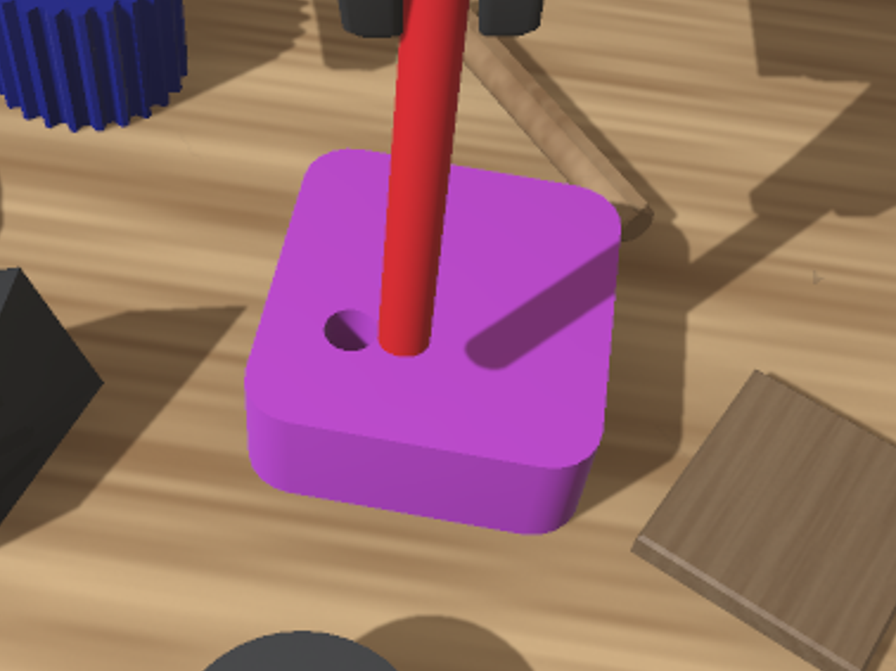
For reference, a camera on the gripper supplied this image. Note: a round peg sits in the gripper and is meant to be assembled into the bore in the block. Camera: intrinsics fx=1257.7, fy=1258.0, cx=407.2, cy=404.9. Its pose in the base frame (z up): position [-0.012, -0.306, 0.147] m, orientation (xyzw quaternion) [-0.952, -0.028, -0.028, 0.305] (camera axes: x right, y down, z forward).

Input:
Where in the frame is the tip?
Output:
[403, 338]
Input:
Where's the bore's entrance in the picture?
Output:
[350, 330]
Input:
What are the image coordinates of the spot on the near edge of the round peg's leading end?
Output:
[402, 357]
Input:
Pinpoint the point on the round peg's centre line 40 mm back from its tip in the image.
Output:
[432, 37]
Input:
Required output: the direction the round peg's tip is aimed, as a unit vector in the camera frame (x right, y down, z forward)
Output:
[-0.07, 0.68, 0.73]
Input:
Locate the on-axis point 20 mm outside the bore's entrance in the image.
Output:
[356, 225]
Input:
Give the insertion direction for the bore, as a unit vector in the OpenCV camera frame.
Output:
[-0.07, 0.58, 0.81]
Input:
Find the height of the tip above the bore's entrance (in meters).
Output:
0.013 m
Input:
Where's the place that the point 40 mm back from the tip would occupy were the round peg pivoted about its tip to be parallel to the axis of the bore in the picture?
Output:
[433, 71]
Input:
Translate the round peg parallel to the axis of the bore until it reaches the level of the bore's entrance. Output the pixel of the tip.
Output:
[396, 402]
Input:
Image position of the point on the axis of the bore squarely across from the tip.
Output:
[354, 263]
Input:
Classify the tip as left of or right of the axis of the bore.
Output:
right
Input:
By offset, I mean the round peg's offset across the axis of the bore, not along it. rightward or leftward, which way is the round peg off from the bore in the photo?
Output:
rightward
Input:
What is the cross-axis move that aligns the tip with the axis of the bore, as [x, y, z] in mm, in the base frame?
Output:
[-6.6, 11.2, 0.0]
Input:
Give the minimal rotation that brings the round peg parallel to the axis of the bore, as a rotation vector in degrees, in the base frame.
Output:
[8, 0, 0]
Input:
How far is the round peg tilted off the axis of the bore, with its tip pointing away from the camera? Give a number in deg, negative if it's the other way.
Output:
-8
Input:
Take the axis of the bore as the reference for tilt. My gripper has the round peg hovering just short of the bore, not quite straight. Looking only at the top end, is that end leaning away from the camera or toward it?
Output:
Away from the camera.
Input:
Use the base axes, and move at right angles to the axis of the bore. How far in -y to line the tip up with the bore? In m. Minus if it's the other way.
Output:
-0.011
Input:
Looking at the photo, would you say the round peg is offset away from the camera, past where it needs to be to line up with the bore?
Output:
No
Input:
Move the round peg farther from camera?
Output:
Yes
